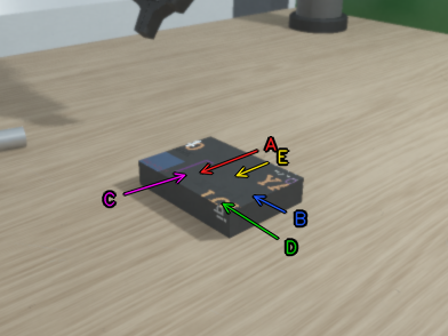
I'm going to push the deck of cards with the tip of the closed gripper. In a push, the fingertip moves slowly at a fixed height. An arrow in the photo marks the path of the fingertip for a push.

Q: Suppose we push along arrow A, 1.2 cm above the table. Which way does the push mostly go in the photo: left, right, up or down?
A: left

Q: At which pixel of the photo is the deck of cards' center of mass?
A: [218, 181]

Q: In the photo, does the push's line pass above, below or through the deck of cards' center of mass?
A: Above it

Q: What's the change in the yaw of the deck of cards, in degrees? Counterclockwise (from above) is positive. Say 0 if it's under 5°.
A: 27
